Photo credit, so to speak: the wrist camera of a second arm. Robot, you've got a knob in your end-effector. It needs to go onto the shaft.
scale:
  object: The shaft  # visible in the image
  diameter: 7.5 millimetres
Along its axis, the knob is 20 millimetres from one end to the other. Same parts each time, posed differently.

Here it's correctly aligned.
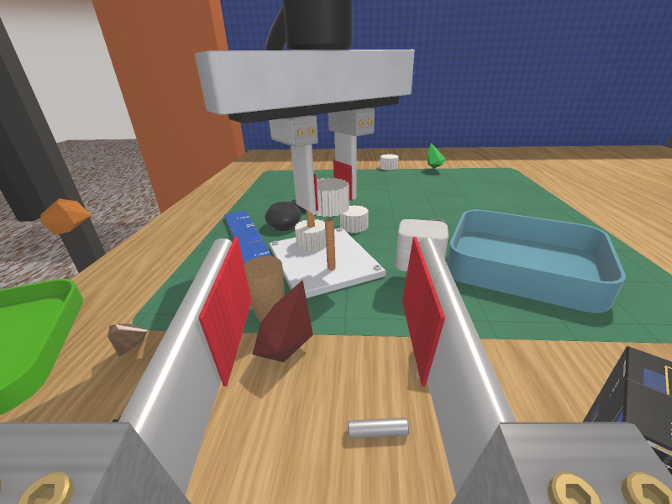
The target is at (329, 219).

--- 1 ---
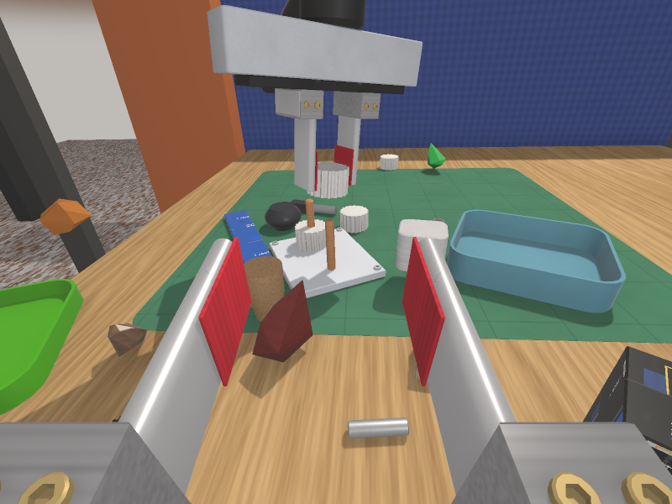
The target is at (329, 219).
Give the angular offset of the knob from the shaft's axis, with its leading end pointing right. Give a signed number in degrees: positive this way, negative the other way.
-5

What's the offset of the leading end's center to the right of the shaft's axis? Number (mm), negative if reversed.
-0.8

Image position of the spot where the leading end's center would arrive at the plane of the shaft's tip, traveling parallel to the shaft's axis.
(328, 218)

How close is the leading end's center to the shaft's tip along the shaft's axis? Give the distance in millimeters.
22.5 mm

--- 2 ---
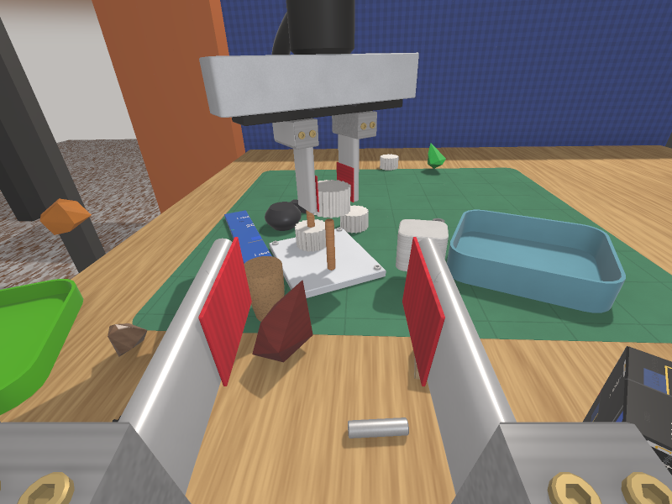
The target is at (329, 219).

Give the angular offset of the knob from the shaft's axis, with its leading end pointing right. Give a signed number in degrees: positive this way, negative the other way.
-1

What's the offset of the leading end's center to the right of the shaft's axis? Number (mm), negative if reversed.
1.1

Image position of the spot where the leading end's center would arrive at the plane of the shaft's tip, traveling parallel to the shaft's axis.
(330, 218)

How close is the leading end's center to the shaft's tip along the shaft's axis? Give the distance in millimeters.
7.7 mm

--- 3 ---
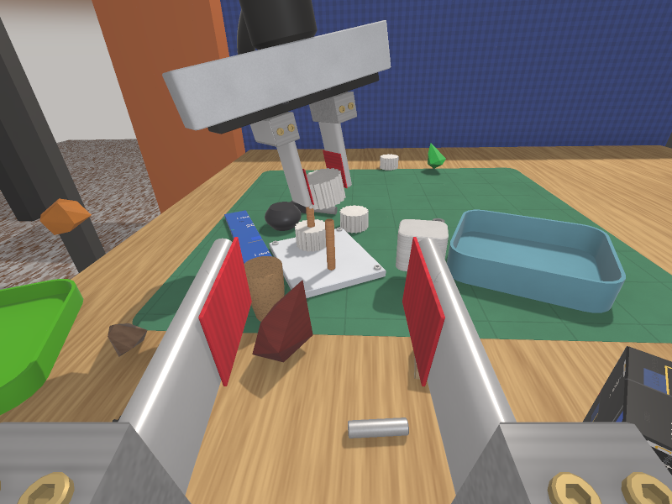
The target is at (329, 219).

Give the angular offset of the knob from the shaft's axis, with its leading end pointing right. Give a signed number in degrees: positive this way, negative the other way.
10

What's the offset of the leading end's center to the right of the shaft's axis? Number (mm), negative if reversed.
-2.2

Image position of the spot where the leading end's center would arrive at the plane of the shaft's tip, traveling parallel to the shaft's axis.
(326, 218)

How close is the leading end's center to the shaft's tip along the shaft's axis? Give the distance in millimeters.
16.1 mm

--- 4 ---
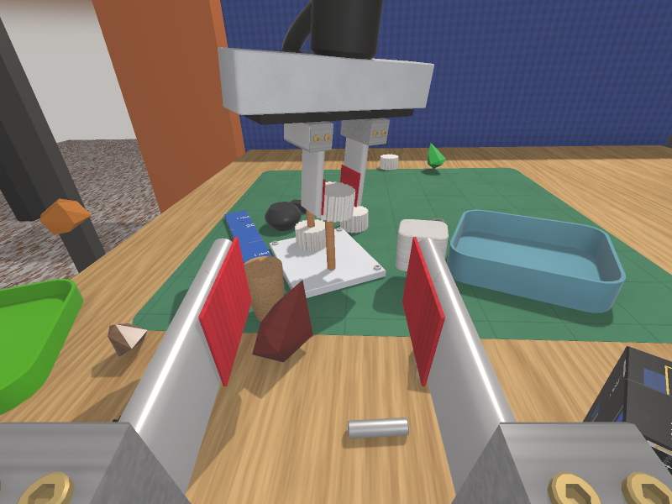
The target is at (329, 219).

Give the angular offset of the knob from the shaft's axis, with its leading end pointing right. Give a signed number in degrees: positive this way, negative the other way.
-6

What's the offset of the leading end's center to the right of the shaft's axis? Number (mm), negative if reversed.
3.0

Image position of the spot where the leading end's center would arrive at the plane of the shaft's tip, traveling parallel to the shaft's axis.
(333, 220)

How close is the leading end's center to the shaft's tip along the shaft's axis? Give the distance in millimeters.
6.6 mm

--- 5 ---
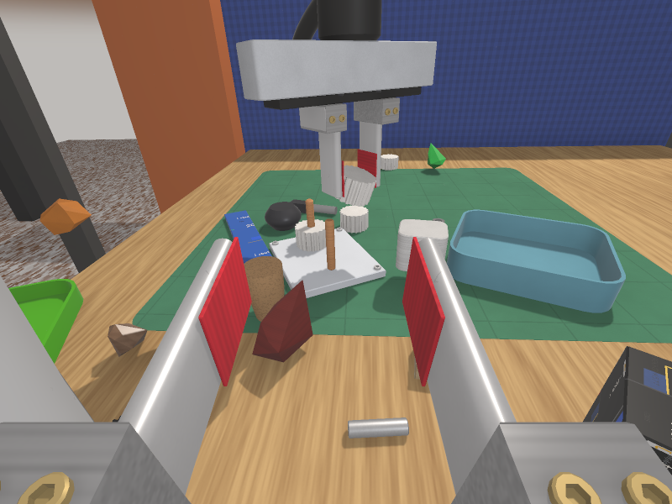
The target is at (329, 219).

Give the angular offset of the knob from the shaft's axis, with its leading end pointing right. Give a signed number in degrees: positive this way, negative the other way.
-17

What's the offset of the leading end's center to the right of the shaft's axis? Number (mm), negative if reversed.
17.8

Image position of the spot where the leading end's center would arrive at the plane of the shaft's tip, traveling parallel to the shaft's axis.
(350, 212)

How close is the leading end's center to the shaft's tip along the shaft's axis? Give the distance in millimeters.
14.4 mm

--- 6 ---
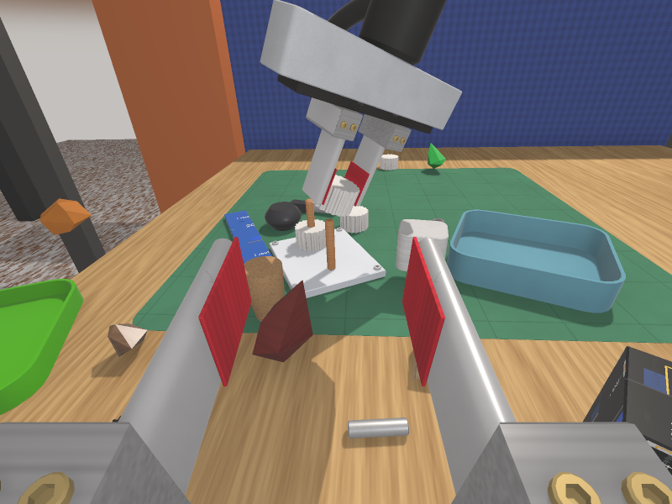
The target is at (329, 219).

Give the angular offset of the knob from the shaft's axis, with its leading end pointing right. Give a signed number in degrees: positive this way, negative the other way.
-22

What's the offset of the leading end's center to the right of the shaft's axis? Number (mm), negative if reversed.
1.8

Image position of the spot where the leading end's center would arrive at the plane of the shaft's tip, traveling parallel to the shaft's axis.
(331, 222)

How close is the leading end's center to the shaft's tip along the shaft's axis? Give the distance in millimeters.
13.9 mm

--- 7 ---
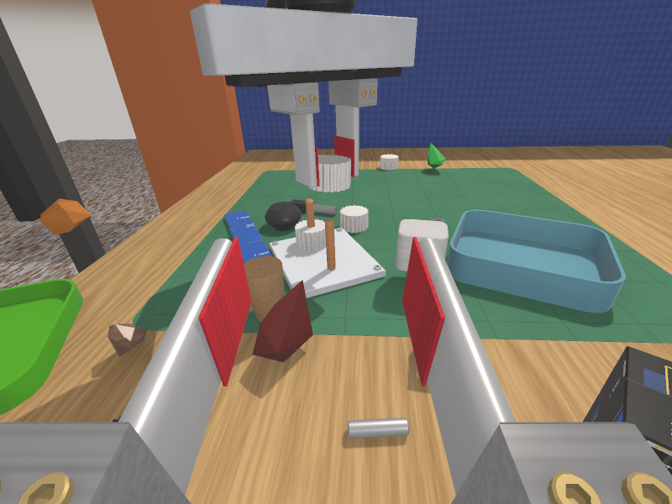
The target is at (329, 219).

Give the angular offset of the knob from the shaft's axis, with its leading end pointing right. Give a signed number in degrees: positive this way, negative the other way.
-2

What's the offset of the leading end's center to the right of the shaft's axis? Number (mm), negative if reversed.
1.2

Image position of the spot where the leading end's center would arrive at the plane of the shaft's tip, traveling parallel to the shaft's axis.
(330, 219)

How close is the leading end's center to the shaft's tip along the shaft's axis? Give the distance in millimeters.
28.7 mm
